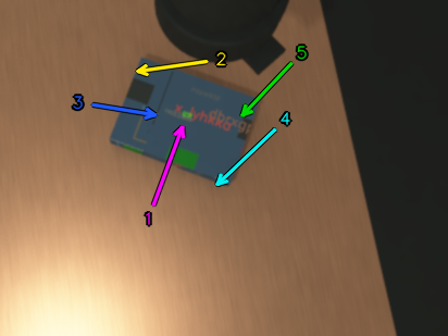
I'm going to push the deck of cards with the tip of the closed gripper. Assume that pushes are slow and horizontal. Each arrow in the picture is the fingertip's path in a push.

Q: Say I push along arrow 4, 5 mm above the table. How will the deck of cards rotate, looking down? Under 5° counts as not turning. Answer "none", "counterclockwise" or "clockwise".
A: clockwise
